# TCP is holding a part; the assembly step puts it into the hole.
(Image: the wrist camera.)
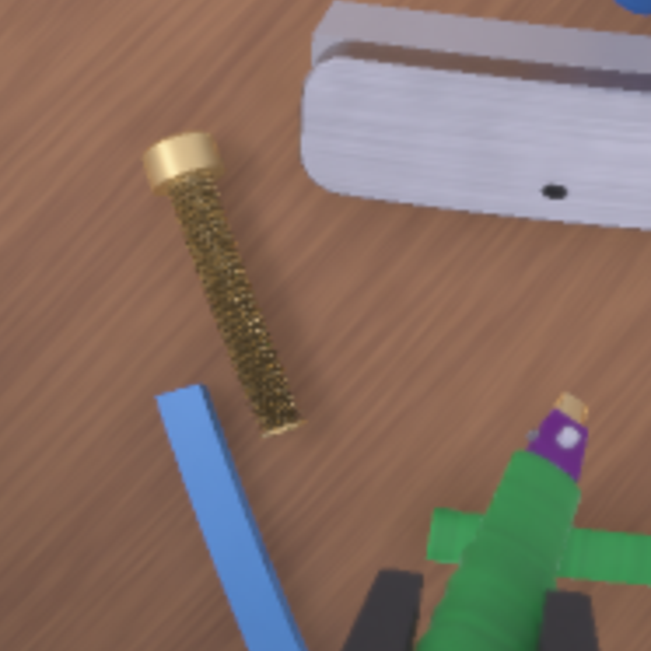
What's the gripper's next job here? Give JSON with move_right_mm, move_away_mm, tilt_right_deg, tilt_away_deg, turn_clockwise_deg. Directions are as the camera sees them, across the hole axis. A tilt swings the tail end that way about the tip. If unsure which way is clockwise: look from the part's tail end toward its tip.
{"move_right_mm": -3.1, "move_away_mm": -2.0, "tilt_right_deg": 10, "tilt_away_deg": 12, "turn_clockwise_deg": -28}
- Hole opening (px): (554, 191)
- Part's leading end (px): (572, 405)
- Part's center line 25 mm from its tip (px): (538, 496)
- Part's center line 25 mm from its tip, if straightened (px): (573, 529)
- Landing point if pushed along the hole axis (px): (571, 201)
